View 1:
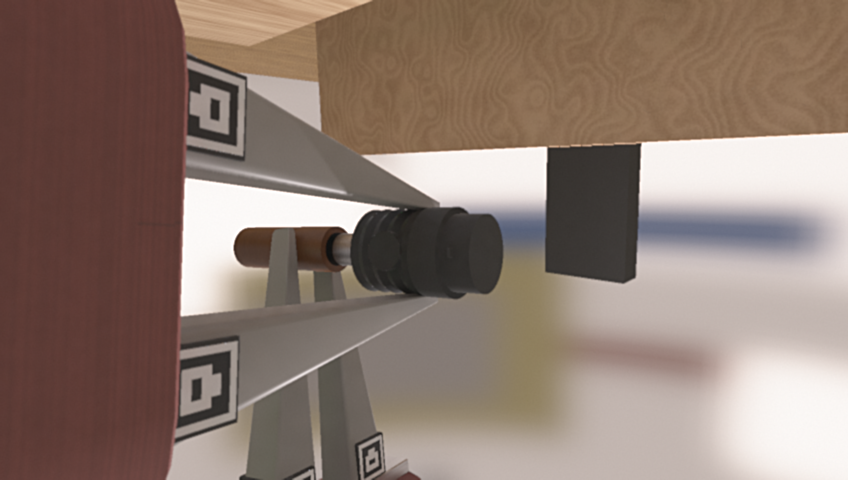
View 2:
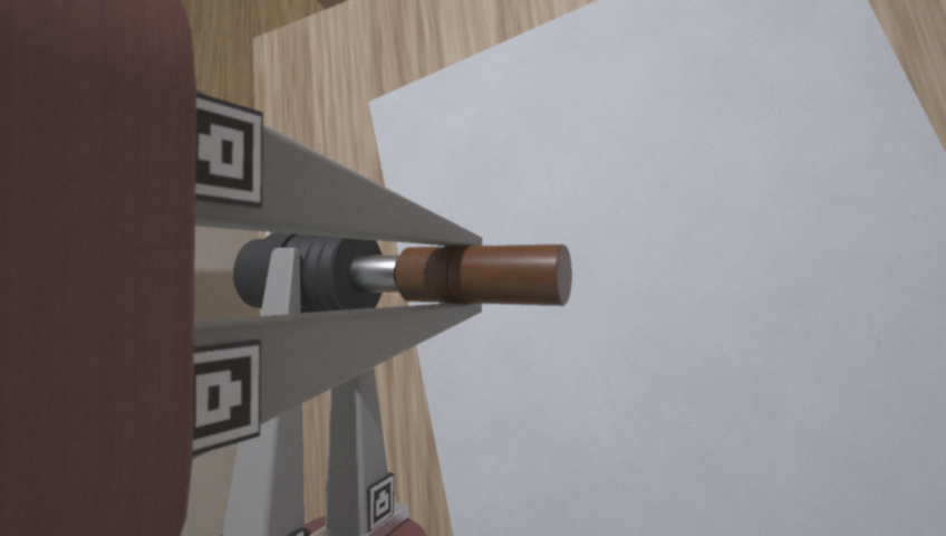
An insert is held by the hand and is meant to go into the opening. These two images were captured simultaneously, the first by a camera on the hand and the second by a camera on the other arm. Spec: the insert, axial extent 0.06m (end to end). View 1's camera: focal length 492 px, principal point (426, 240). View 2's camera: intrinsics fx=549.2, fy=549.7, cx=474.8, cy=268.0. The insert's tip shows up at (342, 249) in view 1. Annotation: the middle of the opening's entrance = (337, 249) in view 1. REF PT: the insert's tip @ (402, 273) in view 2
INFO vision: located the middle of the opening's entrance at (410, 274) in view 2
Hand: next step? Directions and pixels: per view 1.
It's lined up and straight, so slide it straight in.
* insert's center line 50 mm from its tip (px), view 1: (458, 252)
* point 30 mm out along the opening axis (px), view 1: (401, 250)
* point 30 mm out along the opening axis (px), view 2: (334, 274)
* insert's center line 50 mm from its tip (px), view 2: (282, 273)
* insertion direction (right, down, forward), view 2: [0.92, 0.00, -0.40]
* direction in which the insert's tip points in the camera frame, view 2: [0.92, 0.00, -0.39]
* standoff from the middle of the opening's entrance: 3 mm
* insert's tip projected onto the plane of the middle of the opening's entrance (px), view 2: (410, 273)
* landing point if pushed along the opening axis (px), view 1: (337, 249)
